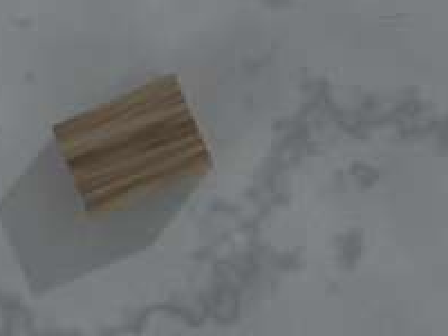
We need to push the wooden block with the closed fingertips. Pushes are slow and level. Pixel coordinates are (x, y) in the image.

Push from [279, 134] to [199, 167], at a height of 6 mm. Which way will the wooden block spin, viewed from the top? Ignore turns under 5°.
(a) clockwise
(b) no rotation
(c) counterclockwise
a
